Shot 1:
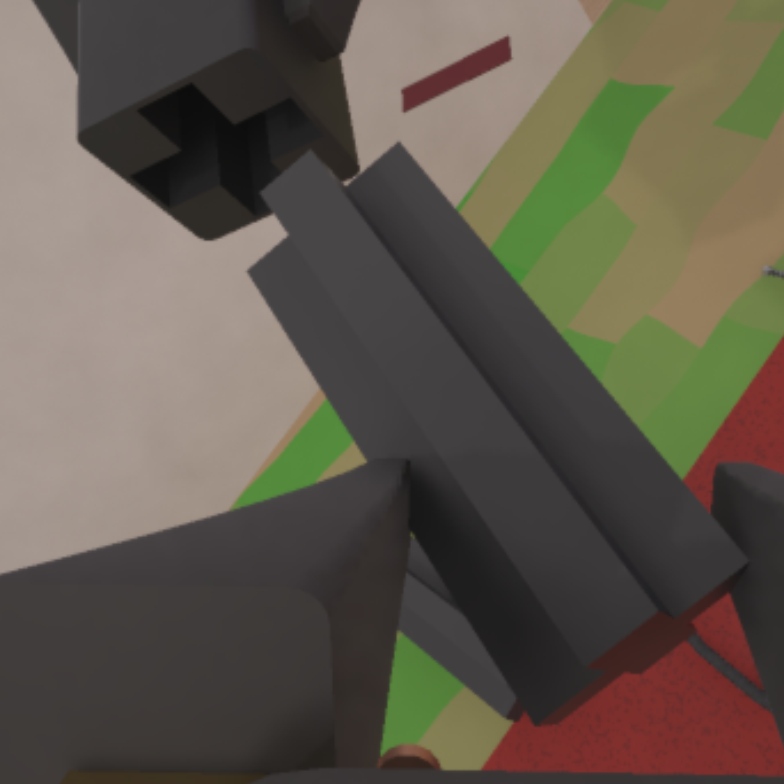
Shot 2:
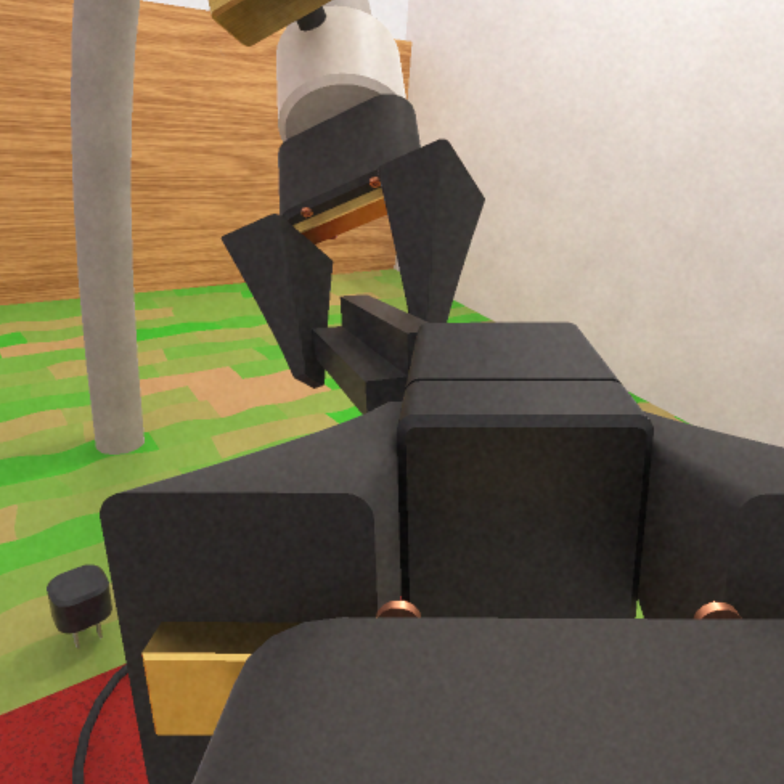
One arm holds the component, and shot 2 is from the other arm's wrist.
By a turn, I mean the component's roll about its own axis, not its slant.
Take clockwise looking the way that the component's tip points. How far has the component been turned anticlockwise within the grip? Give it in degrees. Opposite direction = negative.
23.6
